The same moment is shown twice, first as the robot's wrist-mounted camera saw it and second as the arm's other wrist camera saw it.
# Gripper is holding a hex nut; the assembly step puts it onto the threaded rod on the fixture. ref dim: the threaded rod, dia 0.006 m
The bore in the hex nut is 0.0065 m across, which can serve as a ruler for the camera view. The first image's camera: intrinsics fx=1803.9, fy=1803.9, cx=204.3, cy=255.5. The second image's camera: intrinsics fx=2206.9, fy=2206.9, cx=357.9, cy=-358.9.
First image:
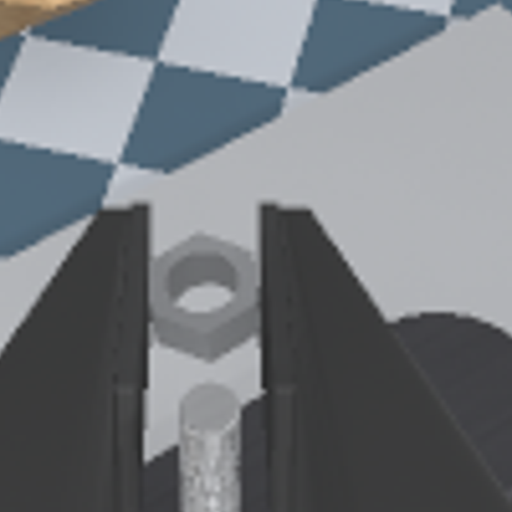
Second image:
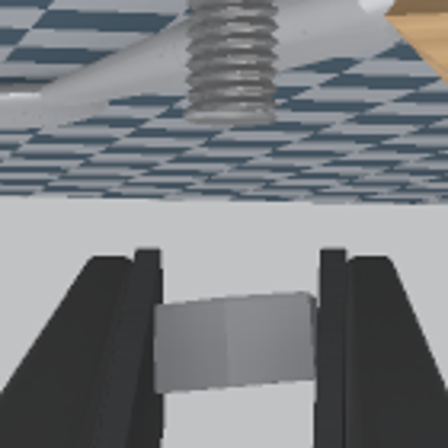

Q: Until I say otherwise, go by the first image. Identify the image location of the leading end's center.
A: (207, 313)

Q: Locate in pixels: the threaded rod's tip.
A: (210, 407)

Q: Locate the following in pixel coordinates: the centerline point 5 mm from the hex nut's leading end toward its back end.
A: (202, 282)

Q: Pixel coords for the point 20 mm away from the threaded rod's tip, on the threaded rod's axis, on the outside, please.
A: (210, 285)

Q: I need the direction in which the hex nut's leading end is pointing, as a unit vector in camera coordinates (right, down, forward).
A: [0.09, 0.59, 0.81]

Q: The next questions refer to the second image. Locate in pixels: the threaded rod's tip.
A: (230, 121)

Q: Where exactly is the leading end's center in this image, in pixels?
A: (235, 299)

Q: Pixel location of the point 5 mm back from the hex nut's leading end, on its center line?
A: (241, 384)

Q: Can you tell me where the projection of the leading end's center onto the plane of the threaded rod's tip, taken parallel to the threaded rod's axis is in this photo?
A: (238, 127)

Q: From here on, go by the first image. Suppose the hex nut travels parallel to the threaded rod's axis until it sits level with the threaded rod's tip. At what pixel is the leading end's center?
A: (207, 375)

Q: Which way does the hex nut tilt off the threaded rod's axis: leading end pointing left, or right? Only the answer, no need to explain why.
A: Right

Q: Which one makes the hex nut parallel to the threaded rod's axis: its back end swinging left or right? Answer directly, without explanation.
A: Right

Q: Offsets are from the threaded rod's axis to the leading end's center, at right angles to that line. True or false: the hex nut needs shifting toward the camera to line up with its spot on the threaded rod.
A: True

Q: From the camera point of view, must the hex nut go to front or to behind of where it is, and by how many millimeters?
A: To front, 3.6 mm

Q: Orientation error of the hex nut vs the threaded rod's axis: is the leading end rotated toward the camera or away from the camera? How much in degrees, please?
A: 0°

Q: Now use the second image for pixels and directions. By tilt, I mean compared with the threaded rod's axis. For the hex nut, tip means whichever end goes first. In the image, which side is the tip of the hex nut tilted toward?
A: Left

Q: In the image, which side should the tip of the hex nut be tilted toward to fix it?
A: Right
